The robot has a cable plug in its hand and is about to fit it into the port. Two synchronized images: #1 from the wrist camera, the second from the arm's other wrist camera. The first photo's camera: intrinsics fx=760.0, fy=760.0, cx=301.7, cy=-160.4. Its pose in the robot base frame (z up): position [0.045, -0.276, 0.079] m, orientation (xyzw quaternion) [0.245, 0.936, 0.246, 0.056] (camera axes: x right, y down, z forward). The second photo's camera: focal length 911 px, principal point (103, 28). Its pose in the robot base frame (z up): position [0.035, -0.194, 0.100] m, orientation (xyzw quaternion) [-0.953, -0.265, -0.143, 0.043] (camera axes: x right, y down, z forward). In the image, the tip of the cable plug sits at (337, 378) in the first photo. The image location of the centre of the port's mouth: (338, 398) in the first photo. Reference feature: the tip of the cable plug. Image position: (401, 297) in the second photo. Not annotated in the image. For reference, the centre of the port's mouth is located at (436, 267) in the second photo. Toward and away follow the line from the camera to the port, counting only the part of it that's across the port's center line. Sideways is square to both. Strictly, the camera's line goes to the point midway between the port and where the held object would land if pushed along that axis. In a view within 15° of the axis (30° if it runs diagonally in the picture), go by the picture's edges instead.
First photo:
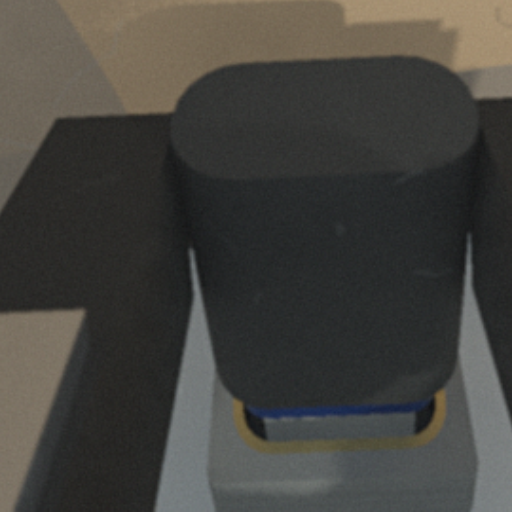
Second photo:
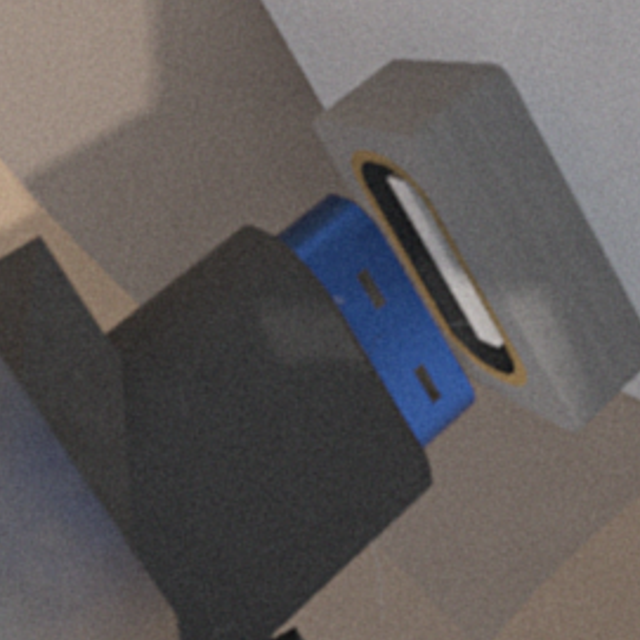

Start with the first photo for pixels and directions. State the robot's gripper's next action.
It's lined up and straight, so guide it straight in.
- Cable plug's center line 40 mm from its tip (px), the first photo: (325, 143)
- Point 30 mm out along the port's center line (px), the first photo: (331, 242)
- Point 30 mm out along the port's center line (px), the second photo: (167, 497)
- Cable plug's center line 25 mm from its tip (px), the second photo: (174, 490)
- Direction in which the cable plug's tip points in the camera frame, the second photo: [0.80, -0.54, 0.25]
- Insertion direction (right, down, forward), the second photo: [0.80, -0.54, 0.25]
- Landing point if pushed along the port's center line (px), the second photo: (436, 267)
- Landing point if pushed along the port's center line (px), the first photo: (338, 397)
